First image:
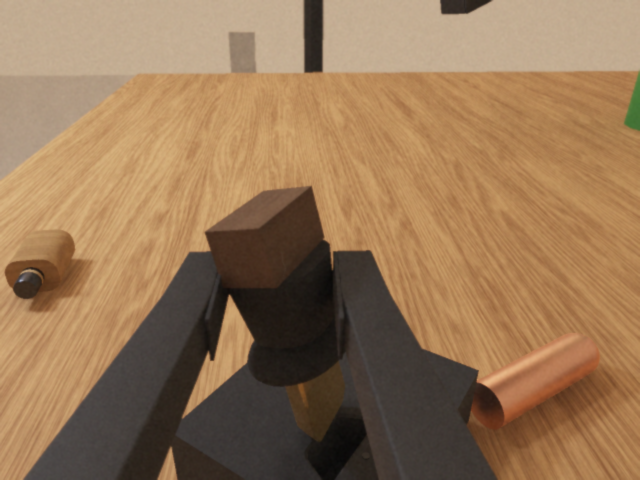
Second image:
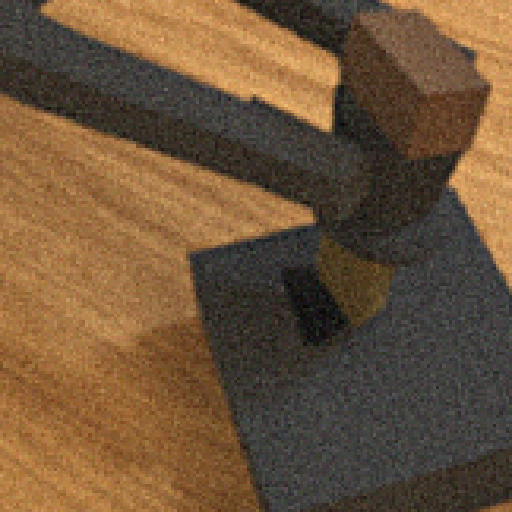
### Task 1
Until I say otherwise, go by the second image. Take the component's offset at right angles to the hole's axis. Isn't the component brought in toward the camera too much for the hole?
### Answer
Yes

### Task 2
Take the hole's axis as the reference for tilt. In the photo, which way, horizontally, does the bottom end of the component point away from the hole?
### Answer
Left

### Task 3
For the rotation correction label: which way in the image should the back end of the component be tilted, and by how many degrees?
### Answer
Left, 14°

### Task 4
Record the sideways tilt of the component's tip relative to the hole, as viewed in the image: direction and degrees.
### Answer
Left, 14°

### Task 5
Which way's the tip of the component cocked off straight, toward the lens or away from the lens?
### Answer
Toward

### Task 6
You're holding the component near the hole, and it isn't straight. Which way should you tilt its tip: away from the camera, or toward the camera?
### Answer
away

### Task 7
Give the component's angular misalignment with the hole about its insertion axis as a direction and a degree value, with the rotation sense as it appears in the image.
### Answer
anticlockwise 9 deg

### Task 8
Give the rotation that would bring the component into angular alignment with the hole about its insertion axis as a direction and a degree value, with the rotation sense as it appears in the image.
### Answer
clockwise 9 deg

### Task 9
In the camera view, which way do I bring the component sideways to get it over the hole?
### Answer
To the left

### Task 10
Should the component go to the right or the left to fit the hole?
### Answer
It should go to the left.

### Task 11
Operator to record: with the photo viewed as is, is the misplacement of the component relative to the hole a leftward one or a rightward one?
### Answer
Rightward
